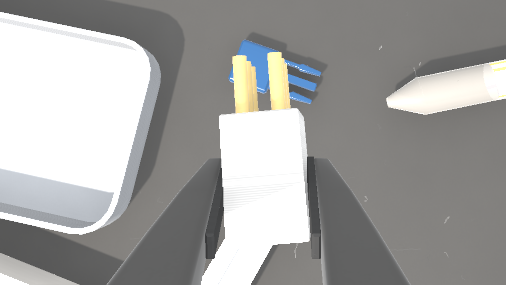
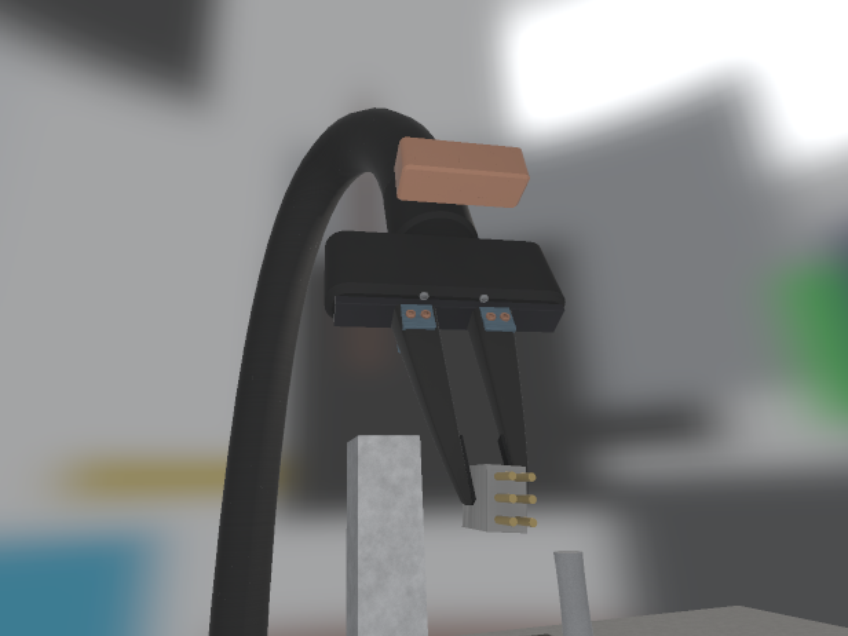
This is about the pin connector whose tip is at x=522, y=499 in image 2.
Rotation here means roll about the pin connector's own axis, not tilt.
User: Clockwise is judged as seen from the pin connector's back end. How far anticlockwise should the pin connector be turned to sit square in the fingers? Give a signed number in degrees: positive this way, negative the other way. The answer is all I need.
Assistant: -4.4
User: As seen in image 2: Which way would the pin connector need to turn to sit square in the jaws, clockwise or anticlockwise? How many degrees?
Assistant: Anticlockwise, 4.4°
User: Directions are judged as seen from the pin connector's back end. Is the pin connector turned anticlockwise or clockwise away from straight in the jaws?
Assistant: Anticlockwise
